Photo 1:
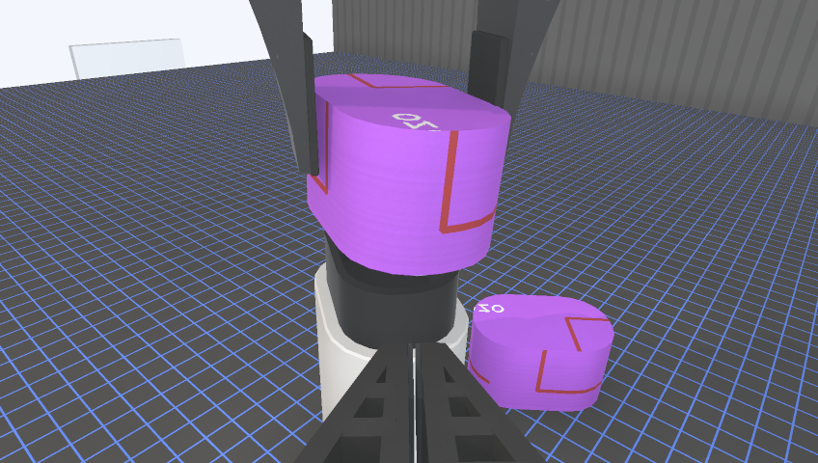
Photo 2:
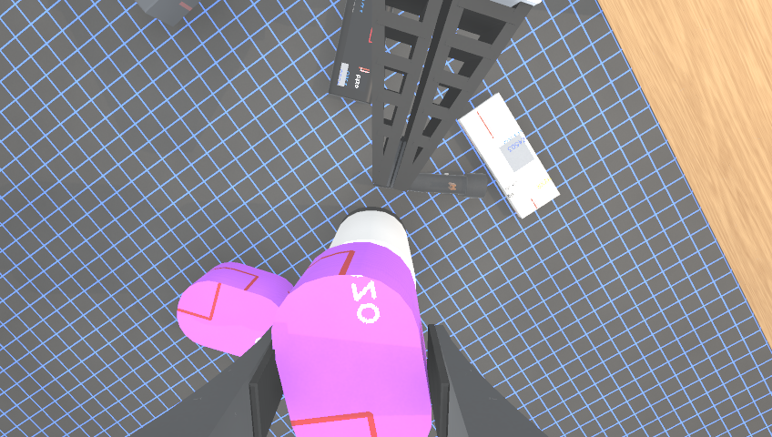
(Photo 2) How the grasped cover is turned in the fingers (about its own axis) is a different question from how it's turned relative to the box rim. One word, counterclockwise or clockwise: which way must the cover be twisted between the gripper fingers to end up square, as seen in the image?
clockwise

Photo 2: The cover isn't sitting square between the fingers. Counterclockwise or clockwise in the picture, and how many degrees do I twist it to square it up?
Clockwise, 10°

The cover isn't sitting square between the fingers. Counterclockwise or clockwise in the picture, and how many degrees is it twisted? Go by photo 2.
Counterclockwise, 10°

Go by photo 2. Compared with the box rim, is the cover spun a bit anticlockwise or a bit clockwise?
anticlockwise

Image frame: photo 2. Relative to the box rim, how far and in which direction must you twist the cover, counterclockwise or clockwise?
Twist it 10° clockwise.

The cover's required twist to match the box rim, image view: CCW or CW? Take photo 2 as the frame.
CW

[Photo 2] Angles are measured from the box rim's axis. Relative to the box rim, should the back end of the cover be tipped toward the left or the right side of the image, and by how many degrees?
Toward the right side, 3 degrees

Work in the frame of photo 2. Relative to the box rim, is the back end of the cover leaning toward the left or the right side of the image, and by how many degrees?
Toward the left side, 3 degrees

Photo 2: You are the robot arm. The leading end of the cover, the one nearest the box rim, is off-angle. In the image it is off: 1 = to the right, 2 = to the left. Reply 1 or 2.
1

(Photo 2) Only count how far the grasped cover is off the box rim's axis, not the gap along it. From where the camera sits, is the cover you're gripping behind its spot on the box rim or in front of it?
In front

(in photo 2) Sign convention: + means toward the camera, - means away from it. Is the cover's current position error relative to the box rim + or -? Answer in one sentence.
The error is +.

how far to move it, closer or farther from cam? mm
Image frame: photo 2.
farther, 8.5 mm
